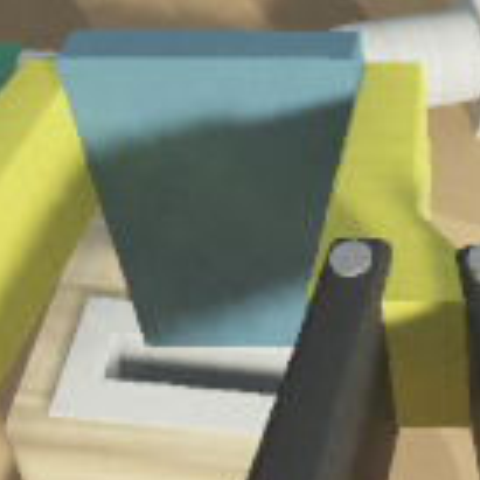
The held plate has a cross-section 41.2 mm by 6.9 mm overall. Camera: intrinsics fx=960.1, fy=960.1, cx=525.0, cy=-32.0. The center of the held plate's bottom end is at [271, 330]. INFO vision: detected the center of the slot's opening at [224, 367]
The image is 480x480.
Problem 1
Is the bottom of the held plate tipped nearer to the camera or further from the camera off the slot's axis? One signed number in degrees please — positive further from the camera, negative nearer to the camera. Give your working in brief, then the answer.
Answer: Bottom at [271, 330]
50 mm back along its center line: [223, 105]
If it were straight, that would be at [290, 170]
The difference has a component of 73.0 px further from the camera
At about 5.9 px/mm, that's 73.0 / 5.9 = 12.4 mm
Its back end leans asin(12.4 / 50) = 14° that way, so its bottom points nearer to the camera
Final answer: -14
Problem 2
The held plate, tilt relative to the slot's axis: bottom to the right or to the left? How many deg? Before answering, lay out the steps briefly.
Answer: Bottom at [271, 330]
50 mm back along its center line: [223, 105]
If it were straight, that would be at [290, 170]
The difference has a component of 73.0 px to the left
At about 7.3 px/mm, that's 73.0 / 7.3 = 10.0 mm
Its back end leans asin(10.0 / 50) = 12° that way, so its bottom points to the right
Final answer: Right, 12°
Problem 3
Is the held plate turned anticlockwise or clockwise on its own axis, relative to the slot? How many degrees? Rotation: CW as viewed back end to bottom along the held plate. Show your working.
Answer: Across its bottom, its midline runs from [152, 329] to [390, 331]
Matched to the slot, that would run from [151, 332] to [390, 328]
So it's rolled about 2° clockwise
Final answer: Clockwise, 2°
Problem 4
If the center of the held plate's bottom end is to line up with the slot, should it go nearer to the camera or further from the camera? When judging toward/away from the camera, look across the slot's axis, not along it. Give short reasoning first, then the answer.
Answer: Bottom at [271, 330], slot at [224, 367]
Gap along the axis ≈ 23.0 mm
Pushed straight in, it lands at [264, 384]
Its miss has a component of 17.8 px nearer to the camera
Scale that way ≈ 5.32 px/mm
Offset = 17.8 / 5.32 = 3.3 mm
Final answer: Further
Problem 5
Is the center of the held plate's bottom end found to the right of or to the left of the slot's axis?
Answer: Right
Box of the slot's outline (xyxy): [102, 335, 338, 399]
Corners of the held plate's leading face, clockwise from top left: [159, 312], [392, 314], [387, 348], [145, 346]
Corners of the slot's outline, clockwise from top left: [115, 335], [338, 358], [332, 399], [102, 376]
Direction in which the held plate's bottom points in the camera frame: [0.00, 0.85, 0.52]
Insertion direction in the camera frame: [-0.23, 0.70, 0.68]
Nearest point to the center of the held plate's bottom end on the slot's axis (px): [227, 312]
